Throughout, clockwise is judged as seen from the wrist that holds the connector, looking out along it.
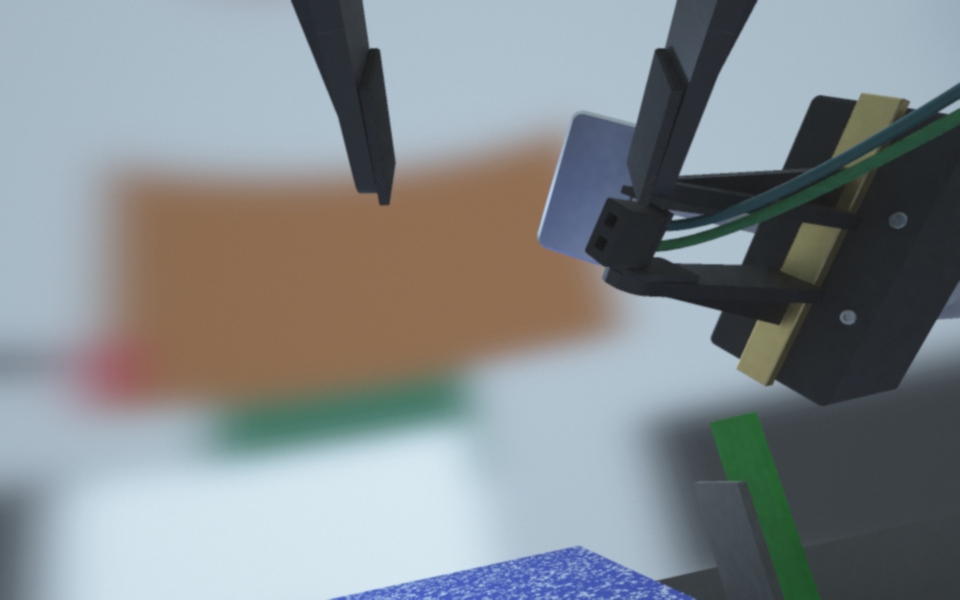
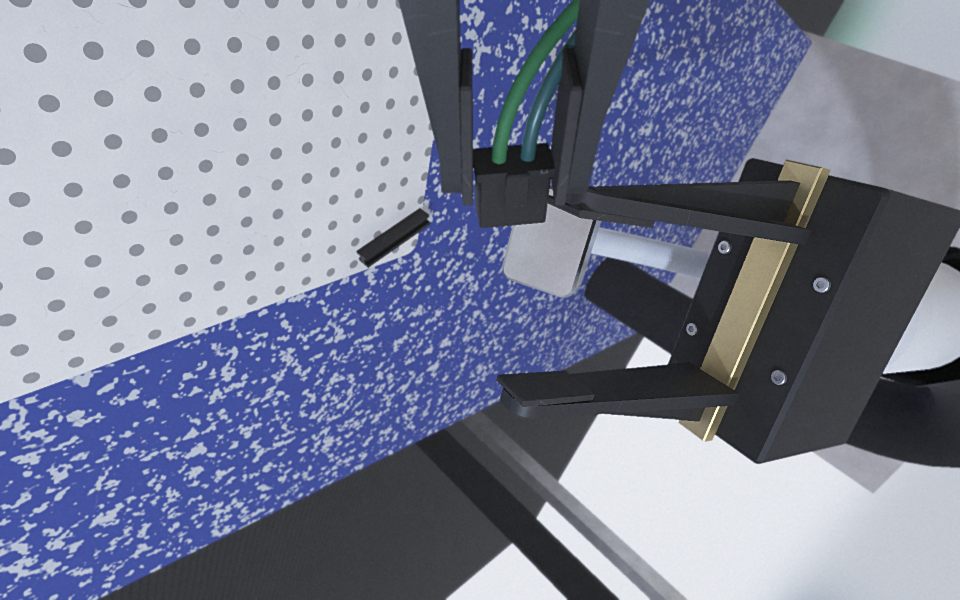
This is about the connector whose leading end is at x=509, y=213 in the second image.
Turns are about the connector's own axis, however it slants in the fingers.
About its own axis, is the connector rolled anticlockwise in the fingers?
yes
